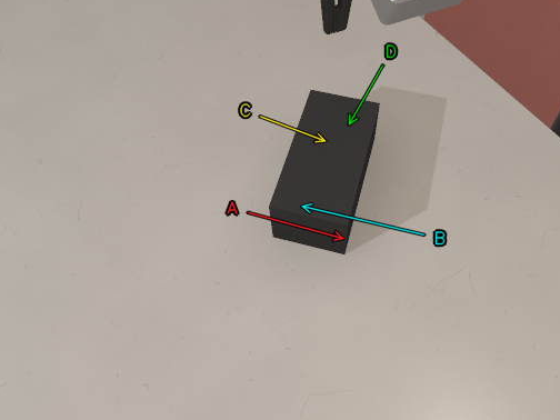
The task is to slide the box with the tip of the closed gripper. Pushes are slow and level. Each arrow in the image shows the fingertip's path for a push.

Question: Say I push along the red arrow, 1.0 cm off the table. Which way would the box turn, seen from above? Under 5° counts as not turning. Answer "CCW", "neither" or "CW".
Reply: CCW
